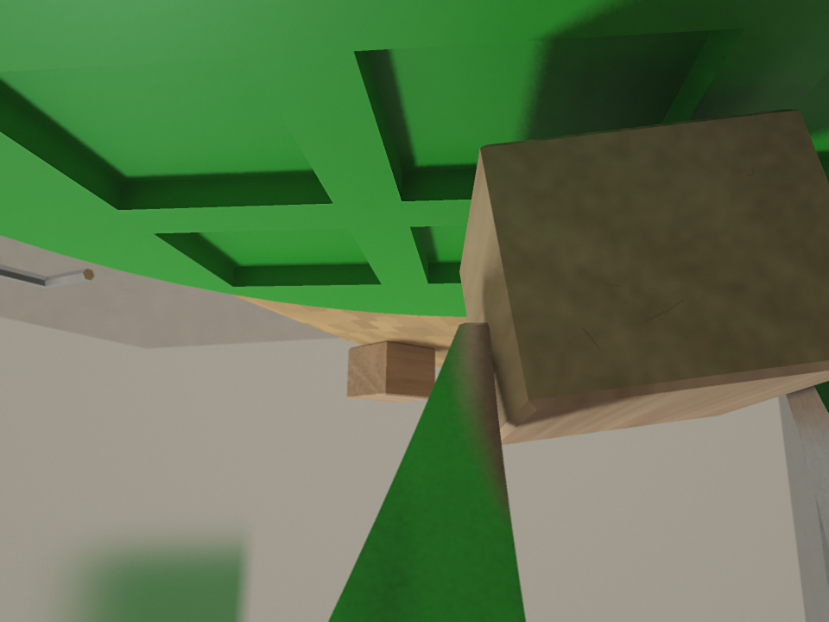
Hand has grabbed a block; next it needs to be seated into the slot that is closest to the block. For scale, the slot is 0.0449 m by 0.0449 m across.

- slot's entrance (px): [528, 137]
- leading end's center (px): [594, 201]
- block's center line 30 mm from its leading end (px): [642, 388]
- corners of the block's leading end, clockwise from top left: [485, 144], [785, 109], [667, 239], [464, 264]
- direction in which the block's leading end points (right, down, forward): [-0.13, -0.94, 0.31]
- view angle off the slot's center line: 61.0°
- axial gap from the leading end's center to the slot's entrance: 8 mm
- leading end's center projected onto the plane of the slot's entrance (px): [591, 152]
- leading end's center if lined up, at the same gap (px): [529, 188]
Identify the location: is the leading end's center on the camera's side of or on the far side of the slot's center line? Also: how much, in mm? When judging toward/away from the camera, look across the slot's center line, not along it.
far side, 7 mm
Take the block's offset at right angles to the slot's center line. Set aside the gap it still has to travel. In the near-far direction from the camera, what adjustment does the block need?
Move it nearer the camera.
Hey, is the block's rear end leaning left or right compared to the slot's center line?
right
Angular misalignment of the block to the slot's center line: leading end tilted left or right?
left
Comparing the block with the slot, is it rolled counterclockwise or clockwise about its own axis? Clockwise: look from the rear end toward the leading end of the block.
clockwise
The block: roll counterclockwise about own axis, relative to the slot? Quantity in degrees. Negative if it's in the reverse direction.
-6.0
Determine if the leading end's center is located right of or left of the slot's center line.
right
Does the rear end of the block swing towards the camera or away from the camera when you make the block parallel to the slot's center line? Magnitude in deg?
away, 2.9°
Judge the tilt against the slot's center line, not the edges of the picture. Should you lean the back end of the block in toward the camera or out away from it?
away
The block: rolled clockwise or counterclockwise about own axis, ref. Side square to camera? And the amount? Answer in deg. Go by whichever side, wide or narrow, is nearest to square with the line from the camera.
clockwise, 21.5°
